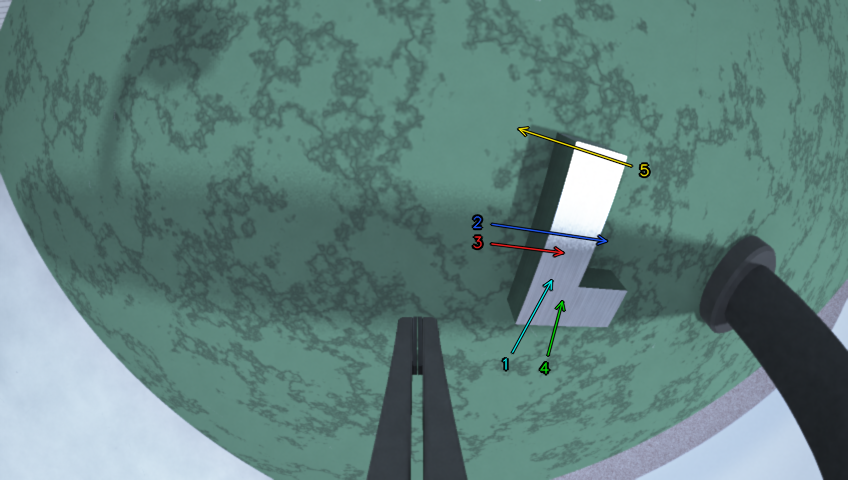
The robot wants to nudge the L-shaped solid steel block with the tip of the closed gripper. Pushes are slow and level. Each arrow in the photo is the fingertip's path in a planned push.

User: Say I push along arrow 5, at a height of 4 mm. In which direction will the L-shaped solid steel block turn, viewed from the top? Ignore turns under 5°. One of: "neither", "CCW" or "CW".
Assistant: CCW
